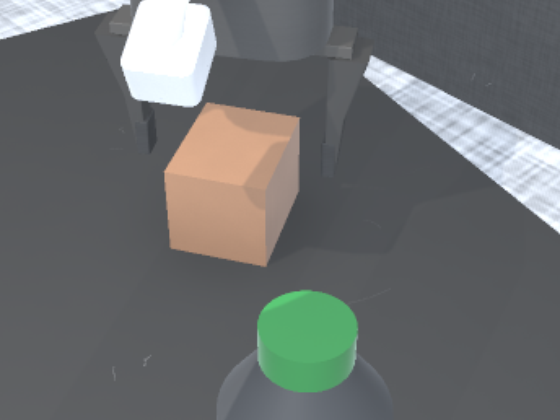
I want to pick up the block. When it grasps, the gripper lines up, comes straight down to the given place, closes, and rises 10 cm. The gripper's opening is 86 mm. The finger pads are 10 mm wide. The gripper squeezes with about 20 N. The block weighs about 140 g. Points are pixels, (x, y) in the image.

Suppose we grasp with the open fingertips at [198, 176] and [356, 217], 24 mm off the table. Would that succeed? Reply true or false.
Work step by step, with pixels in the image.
Way in: a finger hits the block at [199, 131].
Answer: false
